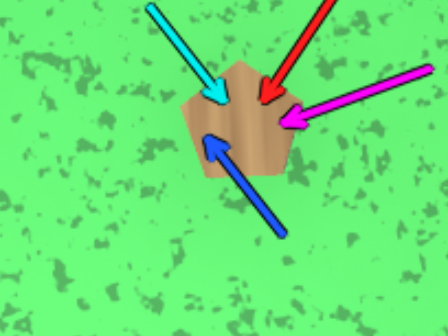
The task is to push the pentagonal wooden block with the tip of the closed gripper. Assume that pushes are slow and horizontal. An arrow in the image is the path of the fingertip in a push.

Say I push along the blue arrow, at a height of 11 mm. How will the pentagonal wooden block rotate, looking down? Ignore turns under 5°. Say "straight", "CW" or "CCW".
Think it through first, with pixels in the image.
The push goes from [282, 234] to [208, 138].
In the image, it goes mostly up.
The center of mass is at [243, 125].
The push's line passes left of the center of mass.
Pushing up, left of the center of mass, turns it clockwise.
Answer: CW
